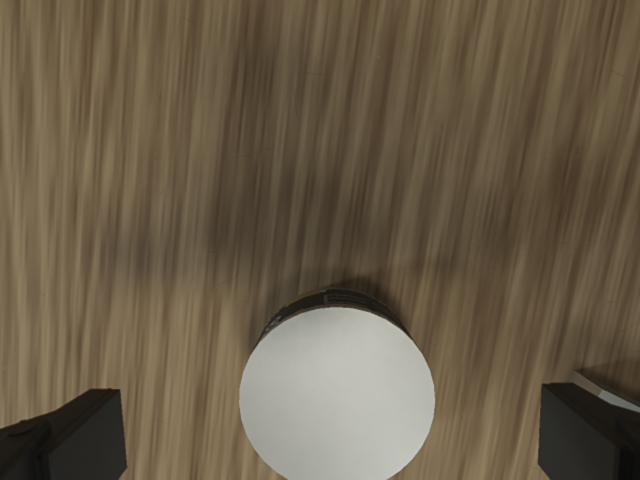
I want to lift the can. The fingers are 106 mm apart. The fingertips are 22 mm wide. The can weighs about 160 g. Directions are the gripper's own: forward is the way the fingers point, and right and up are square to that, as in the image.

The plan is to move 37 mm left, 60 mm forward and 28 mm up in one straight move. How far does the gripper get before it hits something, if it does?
All the way
